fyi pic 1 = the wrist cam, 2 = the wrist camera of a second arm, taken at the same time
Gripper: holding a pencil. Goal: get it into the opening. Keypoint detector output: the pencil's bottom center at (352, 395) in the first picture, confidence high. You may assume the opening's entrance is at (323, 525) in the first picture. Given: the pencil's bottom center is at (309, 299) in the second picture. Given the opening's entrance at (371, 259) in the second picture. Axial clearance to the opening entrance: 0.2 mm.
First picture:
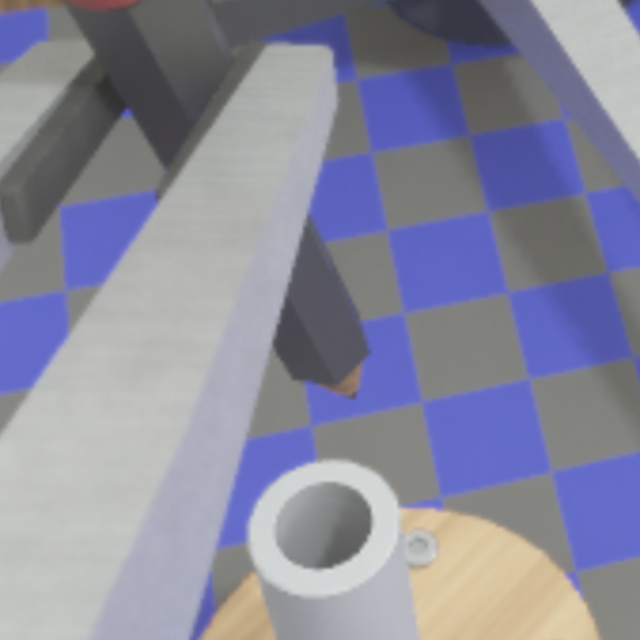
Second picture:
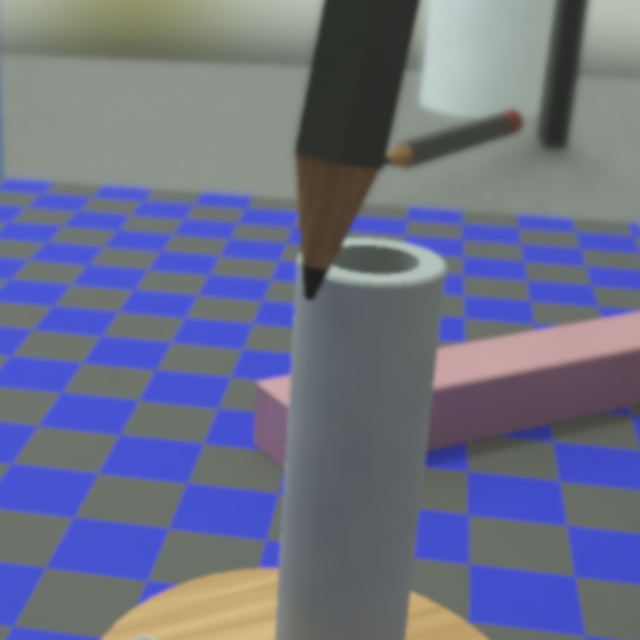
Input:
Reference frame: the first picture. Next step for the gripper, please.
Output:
Swing the pencil's top 7 degrees right and 6 degrees away from the camera, pivoting on its bottom. Shift the pencil 6.4 mm left and 16.6 mm towards the camera. Then push it straight in.
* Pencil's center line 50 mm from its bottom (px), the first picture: (254, 215)
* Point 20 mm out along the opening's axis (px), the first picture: (305, 445)
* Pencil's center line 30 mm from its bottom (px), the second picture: (367, 17)
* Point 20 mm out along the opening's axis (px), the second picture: (386, 91)
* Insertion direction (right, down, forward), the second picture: [-0.02, 0.91, 0.41]
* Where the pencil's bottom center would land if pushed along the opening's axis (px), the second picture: (308, 301)
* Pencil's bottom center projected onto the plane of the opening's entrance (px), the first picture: (352, 396)
